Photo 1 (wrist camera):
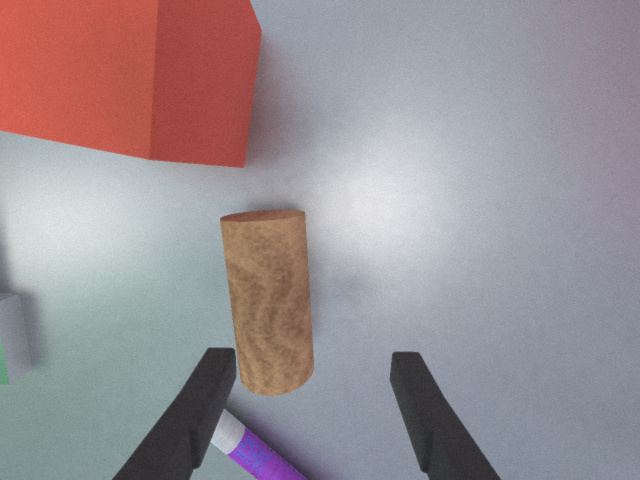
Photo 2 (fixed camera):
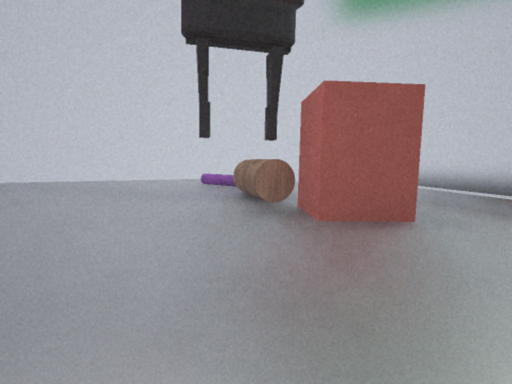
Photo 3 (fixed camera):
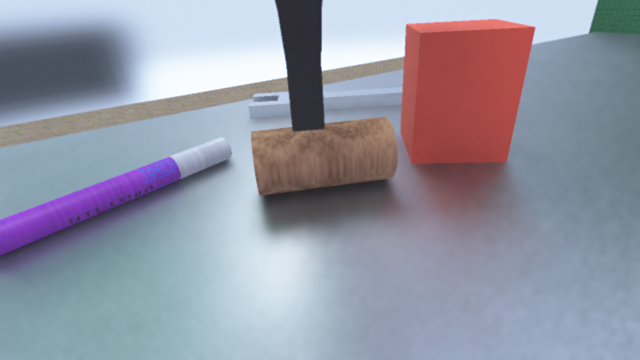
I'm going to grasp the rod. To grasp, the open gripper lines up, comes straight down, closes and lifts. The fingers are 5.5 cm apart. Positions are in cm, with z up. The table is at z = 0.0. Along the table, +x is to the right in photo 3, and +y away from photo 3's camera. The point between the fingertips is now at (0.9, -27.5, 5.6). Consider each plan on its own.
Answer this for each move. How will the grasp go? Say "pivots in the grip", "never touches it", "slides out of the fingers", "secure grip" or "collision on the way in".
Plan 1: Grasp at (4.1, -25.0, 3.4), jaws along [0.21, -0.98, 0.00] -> slides out of the fingers
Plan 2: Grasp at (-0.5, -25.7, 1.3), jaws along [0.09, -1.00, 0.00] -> secure grip
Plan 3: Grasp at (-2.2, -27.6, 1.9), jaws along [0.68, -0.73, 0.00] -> slides out of the fingers
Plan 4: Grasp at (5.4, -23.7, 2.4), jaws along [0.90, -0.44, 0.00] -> slides out of the fingers
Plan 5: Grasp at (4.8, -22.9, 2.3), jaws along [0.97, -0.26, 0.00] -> collision on the way in
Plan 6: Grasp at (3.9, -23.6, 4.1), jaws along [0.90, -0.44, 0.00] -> never touches it
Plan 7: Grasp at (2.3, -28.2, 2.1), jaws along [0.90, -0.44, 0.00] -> collision on the way in
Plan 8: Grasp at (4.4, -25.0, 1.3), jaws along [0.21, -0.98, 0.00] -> secure grip
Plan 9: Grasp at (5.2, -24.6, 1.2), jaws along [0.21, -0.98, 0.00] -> secure grip
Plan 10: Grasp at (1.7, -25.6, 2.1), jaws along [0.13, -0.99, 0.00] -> secure grip
